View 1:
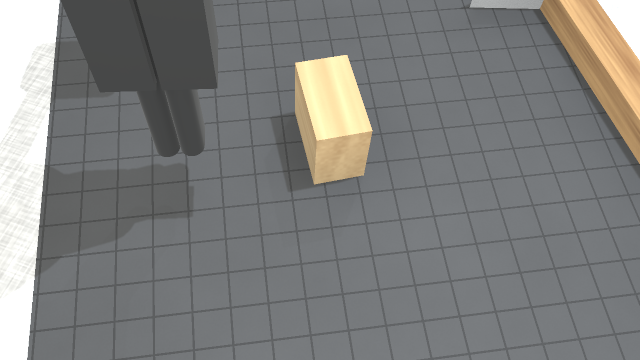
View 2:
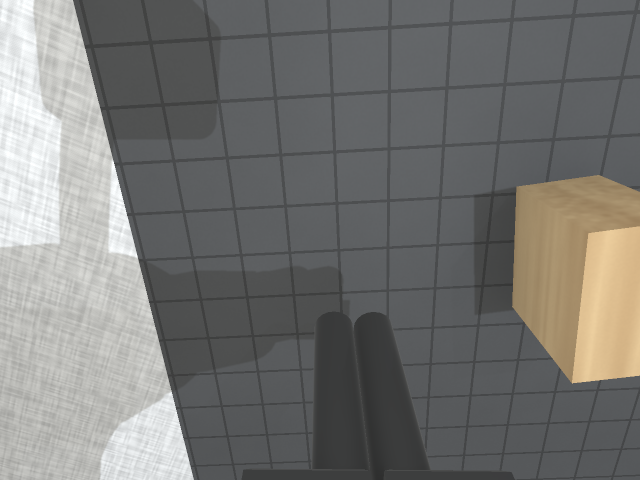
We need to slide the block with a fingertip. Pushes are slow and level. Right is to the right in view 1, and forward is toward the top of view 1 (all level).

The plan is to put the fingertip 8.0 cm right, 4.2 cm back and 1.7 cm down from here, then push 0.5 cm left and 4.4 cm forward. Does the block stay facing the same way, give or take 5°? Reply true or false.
true
